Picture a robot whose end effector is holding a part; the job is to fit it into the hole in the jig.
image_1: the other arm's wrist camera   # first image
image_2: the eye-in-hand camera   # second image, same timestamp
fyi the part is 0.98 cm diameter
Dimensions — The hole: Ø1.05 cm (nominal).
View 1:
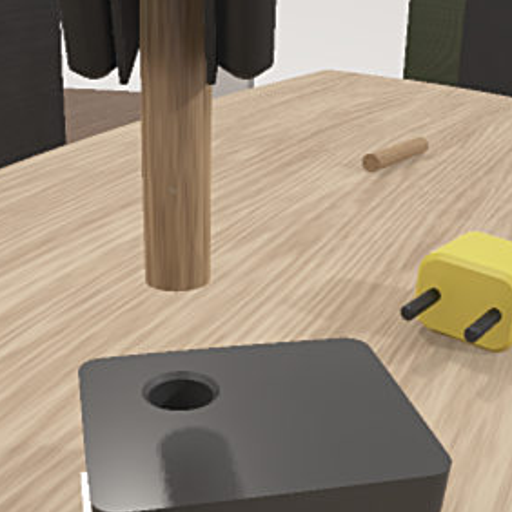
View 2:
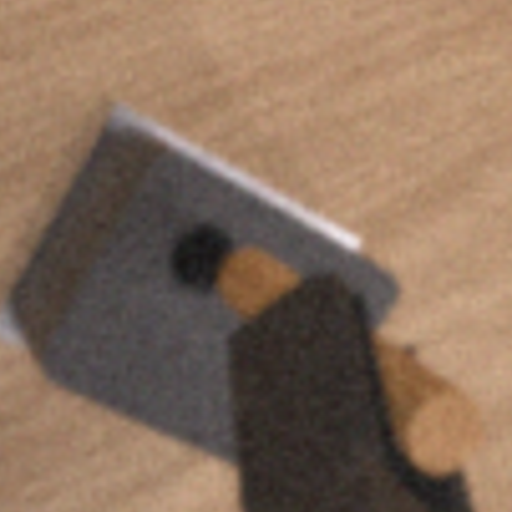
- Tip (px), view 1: (177, 278)
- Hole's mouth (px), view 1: (180, 390)
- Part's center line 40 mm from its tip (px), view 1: (176, 9)
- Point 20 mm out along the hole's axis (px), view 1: (178, 273)
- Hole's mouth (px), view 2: (203, 260)
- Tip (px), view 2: (249, 280)
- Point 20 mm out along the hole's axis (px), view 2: (245, 295)
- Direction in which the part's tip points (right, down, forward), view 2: [-0.39, -0.27, 0.88]
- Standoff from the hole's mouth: 18.3 mm
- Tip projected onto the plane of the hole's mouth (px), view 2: (210, 249)
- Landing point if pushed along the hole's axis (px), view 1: (179, 383)

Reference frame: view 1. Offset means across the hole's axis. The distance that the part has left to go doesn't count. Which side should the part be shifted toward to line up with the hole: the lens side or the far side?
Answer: the lens side

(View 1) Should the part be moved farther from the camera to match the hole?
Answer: No

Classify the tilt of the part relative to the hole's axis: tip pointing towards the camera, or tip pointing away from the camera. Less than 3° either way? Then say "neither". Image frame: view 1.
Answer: neither

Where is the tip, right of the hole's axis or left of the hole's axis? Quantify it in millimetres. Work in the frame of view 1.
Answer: Left, 0.1 mm
